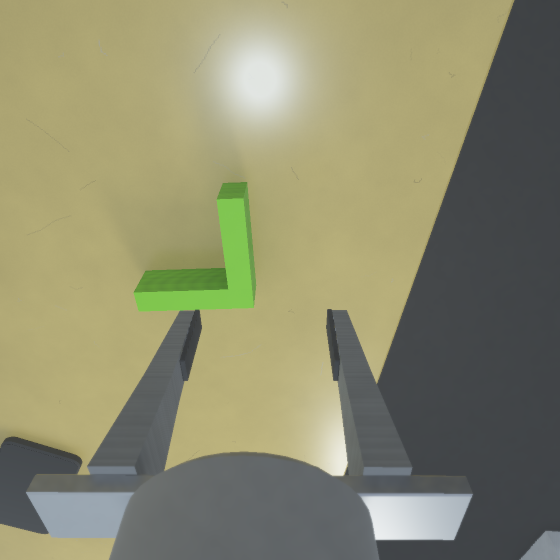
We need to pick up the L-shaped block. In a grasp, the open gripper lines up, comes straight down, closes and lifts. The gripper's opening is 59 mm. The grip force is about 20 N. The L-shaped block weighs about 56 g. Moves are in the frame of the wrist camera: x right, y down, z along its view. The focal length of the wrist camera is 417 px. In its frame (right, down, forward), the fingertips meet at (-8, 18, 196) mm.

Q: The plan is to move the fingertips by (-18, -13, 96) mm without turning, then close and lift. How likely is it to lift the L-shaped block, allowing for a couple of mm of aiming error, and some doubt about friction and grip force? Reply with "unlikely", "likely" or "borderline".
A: unlikely

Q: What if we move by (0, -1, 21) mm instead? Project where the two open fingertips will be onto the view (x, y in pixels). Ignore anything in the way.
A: (208, 312) and (322, 312)

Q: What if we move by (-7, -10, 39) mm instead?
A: (201, 294) and (306, 293)

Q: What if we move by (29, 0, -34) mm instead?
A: (260, 326) and (412, 326)

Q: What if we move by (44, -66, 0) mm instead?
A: (295, 179) and (421, 178)

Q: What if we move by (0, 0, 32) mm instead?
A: (212, 313) and (320, 312)

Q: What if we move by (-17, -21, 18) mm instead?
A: (174, 274) and (289, 274)

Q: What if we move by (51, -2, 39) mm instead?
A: (304, 308) and (409, 308)

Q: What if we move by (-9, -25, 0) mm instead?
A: (181, 264) and (307, 264)
